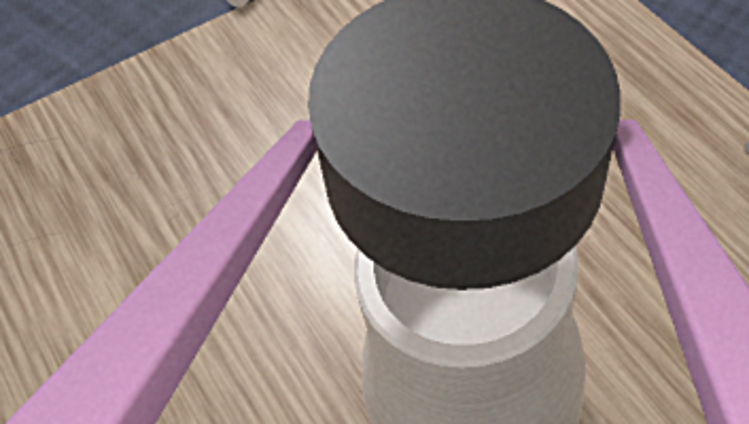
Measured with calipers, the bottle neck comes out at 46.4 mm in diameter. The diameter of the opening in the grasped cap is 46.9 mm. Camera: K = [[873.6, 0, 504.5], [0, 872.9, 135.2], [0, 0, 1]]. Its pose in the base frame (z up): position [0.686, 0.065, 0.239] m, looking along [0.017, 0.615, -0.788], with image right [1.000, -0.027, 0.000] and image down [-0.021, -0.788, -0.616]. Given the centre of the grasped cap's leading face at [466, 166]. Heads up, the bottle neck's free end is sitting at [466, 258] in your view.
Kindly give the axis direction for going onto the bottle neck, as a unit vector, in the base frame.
[0.00, 0.00, -1.00]
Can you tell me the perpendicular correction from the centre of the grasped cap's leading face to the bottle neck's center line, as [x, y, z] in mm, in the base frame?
[-1.0, -2.1, 0.0]
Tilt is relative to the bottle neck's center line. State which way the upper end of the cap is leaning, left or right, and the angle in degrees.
Right, 1.8 degrees
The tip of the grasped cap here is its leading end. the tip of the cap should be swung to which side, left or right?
right
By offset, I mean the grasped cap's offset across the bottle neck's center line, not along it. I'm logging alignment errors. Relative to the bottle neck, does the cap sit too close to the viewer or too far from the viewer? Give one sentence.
It sits too far from the viewer.
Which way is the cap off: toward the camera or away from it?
Away from the camera, 2.0 mm.
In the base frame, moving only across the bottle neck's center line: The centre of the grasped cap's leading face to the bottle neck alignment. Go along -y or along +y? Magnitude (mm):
-y, 2.1 mm
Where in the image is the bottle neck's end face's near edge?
[472, 360]
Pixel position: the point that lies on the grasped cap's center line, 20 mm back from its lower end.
[465, 94]
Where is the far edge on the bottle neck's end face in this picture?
[460, 171]
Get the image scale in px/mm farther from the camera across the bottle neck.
4.2
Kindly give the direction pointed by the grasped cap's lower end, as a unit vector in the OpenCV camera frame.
[-0.03, 0.62, 0.79]
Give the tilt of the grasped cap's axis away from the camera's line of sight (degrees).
36.0°
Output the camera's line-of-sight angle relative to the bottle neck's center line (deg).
30.1°
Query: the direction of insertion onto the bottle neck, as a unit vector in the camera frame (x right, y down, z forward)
[0.00, 0.62, 0.79]
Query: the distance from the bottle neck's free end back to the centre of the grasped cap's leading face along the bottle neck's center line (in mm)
29.6 mm
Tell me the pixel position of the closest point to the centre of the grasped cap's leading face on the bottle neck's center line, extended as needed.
[460, 175]
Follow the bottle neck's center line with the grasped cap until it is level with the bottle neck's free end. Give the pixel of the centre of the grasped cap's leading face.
[471, 249]
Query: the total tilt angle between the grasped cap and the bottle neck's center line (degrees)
1.8°
